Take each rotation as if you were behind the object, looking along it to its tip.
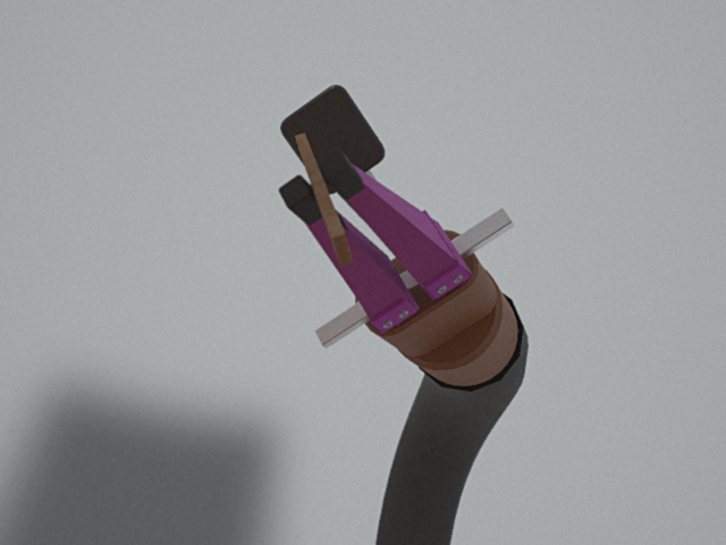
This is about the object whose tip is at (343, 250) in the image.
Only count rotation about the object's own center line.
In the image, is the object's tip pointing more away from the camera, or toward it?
Toward
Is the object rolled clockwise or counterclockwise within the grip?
Counterclockwise
